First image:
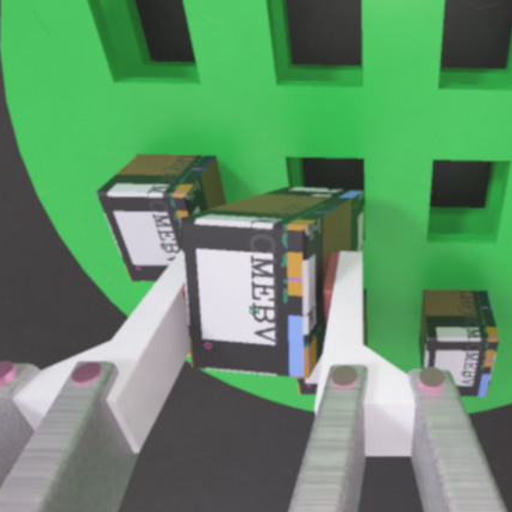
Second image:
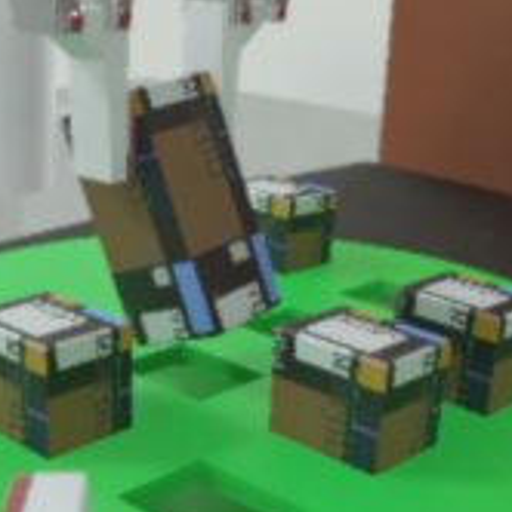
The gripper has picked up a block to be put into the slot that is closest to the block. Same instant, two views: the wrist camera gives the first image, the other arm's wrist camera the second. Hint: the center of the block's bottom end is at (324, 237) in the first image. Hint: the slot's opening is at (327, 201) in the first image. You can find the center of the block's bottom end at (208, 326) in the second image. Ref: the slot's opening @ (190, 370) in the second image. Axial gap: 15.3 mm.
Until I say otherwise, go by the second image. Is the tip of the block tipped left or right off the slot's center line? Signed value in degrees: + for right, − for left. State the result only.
20
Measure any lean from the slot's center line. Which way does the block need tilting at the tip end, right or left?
Left
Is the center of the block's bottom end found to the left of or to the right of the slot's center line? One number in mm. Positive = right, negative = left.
4.7
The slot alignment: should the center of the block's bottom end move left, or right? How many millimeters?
Left, 4.7 mm
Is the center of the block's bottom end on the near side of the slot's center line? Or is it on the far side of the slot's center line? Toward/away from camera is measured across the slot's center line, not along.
Near side
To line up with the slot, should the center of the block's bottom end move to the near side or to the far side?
Far side
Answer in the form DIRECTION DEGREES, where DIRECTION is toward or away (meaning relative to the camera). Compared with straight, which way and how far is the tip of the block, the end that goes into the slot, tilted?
toward 10
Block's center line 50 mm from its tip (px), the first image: (276, 276)
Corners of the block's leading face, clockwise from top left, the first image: (289, 189), (361, 193), (359, 283), (290, 278)
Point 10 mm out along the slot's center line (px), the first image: (324, 214)
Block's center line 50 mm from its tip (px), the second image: (154, 158)
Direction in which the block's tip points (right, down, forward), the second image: [0.29, 0.90, 0.33]
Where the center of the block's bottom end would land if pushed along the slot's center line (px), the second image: (206, 376)
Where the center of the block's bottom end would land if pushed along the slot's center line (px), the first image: (329, 215)
